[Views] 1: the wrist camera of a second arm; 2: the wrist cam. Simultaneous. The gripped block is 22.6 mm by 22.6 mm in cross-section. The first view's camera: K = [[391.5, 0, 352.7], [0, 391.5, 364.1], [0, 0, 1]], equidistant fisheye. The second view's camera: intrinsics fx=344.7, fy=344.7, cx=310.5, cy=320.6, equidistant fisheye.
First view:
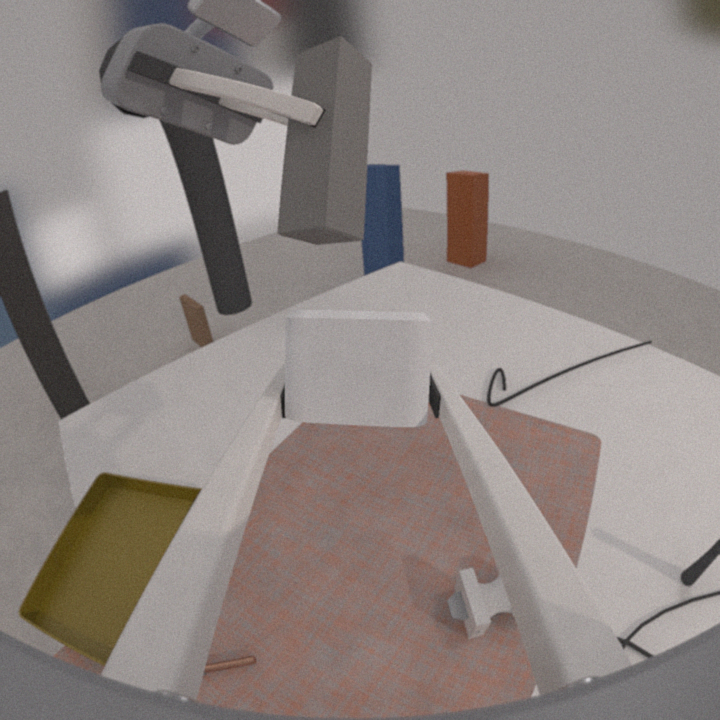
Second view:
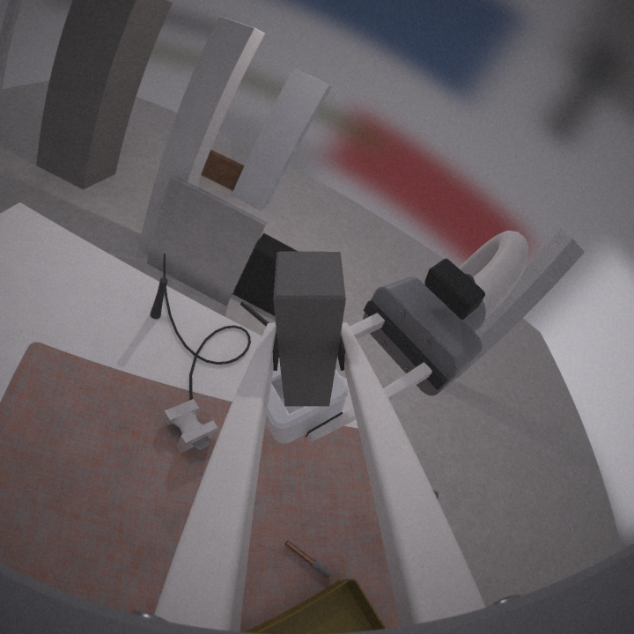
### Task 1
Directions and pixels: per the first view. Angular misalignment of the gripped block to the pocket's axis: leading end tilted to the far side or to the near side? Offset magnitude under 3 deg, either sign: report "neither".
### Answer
neither
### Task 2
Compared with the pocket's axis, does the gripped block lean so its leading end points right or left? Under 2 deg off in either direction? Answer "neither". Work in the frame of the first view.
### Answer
neither
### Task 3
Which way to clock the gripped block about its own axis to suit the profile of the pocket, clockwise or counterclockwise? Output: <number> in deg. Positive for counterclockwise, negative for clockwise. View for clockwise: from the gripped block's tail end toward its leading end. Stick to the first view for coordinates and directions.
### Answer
+29
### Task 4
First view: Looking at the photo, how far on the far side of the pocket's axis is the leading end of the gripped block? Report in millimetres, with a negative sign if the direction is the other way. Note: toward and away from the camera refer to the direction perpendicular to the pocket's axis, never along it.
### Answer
+3.7
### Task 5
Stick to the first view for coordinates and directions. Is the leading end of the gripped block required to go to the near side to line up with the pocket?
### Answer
yes
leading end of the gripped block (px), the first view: (320, 238)
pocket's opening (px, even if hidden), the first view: (354, 312)
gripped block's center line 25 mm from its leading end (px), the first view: (324, 175)
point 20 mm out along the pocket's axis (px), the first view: (355, 256)
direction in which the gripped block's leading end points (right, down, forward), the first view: [-0.05, 0.99, 0.11]
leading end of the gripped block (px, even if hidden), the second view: (306, 387)
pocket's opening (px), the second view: (297, 388)
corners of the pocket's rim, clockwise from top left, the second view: (270, 381), (305, 365), (324, 395), (289, 413)
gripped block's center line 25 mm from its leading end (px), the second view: (307, 363)
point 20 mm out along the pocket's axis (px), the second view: (297, 373)
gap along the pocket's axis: 27.2 mm
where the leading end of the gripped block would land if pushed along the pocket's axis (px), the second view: (305, 407)
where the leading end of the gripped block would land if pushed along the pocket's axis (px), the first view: (318, 311)
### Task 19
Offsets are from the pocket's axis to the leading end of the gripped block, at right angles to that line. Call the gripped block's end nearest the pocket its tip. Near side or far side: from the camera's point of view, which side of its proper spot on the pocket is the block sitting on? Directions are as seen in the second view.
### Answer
Near side
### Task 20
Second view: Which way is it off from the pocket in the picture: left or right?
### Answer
Right
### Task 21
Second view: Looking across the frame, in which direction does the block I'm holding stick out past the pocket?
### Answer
To the right.
